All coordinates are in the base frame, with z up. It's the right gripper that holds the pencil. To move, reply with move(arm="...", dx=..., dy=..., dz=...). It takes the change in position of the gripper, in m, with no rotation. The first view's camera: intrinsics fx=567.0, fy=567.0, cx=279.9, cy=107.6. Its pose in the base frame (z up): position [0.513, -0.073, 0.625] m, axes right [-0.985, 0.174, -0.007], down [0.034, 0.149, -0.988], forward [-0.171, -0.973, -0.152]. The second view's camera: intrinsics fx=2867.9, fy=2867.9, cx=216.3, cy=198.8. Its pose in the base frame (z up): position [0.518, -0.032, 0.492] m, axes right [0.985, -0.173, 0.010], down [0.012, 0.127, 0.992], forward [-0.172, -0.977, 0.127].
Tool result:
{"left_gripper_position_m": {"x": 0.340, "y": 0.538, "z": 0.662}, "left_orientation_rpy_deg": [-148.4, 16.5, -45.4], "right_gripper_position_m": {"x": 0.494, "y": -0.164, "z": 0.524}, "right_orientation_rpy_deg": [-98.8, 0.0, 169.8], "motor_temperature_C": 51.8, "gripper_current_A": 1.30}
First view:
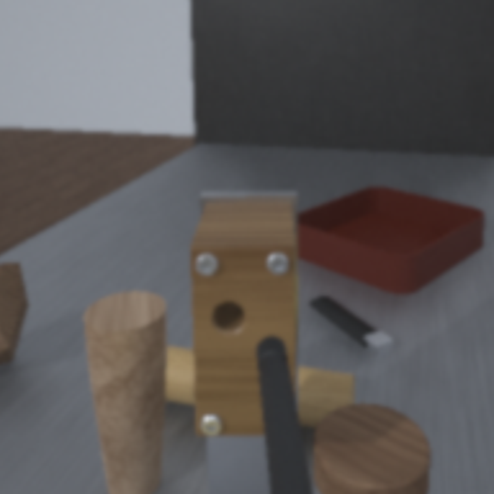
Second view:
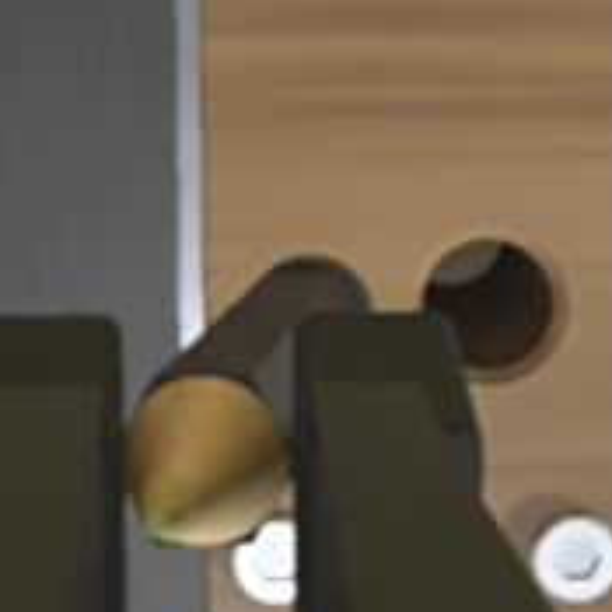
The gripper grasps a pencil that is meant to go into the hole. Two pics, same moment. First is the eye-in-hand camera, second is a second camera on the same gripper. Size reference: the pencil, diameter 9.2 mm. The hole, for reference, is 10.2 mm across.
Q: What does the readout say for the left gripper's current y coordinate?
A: 0.538
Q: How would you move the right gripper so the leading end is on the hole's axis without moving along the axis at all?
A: move(arm="right", dx=0.014, dy=-0.002, dz=0.002)
